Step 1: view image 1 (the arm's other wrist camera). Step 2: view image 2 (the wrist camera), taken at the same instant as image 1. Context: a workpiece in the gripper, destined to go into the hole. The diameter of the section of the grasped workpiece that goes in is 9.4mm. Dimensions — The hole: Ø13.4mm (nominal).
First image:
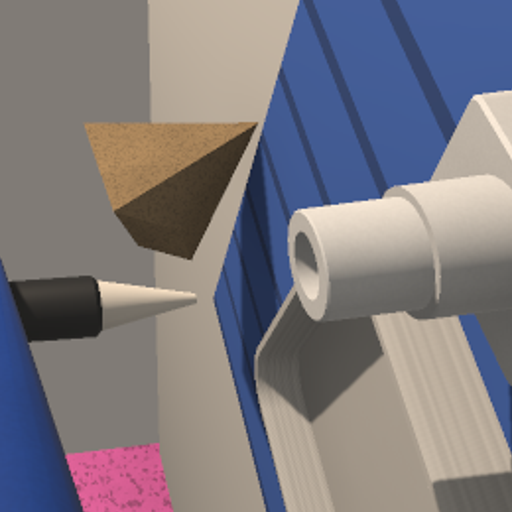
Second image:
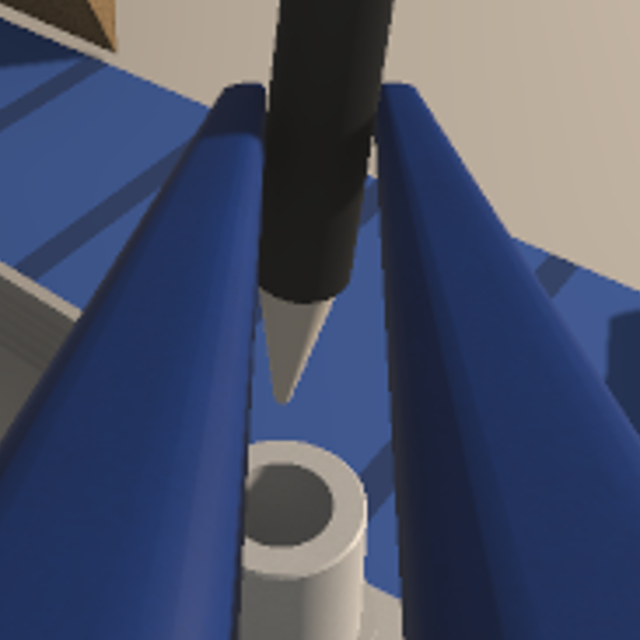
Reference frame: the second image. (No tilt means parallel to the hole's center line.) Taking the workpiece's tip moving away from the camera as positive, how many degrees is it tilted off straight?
2°
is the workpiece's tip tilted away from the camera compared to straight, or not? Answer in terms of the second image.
yes
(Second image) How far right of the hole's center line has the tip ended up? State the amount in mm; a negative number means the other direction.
-0.3
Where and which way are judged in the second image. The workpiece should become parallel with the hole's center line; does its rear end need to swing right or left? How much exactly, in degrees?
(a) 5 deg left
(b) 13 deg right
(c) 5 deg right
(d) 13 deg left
a
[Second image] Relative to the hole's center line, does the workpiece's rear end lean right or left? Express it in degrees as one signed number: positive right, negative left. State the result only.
5
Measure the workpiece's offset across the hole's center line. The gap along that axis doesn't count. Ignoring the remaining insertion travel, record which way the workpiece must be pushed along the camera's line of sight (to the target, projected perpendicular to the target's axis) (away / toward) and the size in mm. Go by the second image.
Away, 5.9 mm
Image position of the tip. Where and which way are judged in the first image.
(195, 298)
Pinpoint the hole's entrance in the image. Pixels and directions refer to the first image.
(306, 265)
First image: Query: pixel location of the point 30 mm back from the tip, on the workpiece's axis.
(36, 310)
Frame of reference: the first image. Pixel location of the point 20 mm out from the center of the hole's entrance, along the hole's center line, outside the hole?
(203, 279)
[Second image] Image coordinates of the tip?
(282, 397)
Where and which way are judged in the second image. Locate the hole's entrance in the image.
(281, 503)
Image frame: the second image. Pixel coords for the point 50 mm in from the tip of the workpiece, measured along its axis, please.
(332, 31)
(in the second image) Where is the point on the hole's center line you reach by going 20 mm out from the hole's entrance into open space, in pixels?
(284, 380)
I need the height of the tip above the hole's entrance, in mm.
22.9 mm
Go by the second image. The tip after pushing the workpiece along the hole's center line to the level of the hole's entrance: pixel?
(277, 542)
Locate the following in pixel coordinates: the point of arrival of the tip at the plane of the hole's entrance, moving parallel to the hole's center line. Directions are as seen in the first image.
(317, 282)
